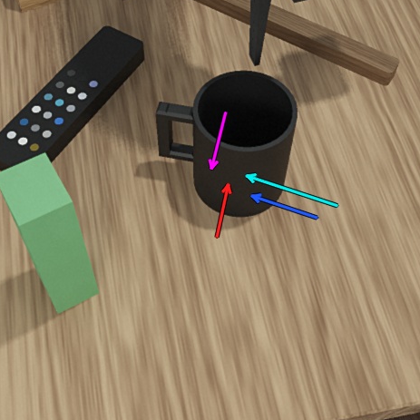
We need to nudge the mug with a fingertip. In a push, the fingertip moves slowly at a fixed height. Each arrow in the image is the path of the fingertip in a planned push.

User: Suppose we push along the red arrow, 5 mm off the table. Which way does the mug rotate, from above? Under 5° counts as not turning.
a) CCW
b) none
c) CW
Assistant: b
